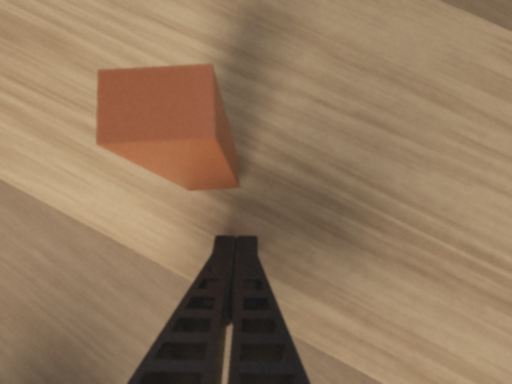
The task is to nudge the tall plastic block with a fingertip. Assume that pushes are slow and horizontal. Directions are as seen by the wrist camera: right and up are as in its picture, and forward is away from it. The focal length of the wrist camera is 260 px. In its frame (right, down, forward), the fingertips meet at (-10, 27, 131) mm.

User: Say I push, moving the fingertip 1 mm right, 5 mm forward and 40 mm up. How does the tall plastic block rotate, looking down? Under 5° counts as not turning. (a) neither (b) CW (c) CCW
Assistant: c
